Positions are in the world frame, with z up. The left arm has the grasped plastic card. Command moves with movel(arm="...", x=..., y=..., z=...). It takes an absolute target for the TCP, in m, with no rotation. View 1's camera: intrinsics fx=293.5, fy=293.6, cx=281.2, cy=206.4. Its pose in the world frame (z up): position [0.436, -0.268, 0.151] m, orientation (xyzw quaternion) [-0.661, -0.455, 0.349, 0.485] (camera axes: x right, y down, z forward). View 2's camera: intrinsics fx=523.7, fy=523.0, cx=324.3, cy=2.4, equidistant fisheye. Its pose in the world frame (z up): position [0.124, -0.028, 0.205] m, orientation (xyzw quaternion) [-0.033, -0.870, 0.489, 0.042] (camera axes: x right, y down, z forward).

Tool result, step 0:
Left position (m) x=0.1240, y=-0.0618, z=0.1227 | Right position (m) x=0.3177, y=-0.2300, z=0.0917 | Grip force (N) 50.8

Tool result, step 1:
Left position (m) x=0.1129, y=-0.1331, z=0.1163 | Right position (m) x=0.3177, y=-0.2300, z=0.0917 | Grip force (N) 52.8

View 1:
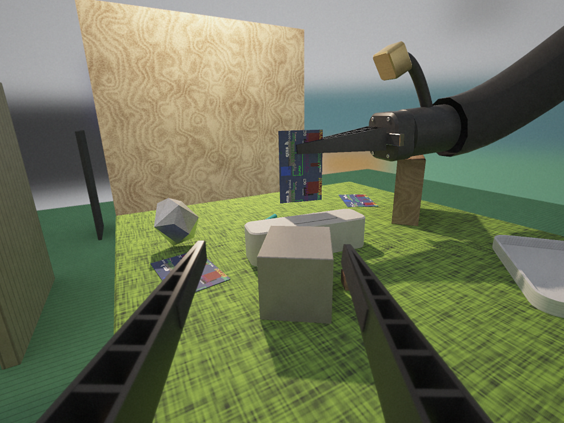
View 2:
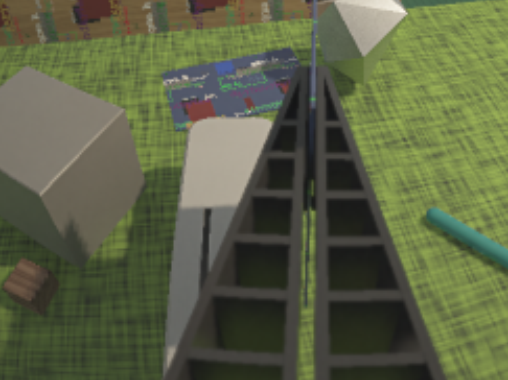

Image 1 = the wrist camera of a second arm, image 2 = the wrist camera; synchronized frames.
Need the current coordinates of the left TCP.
x=0.1129, y=-0.1331, z=0.1163
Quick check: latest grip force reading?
52.8 N
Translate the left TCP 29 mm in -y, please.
movel(arm="left", x=0.1129, y=-0.1621, z=0.1163)
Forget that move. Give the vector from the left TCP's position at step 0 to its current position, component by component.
x=-0.0111, y=-0.0713, z=-0.0064
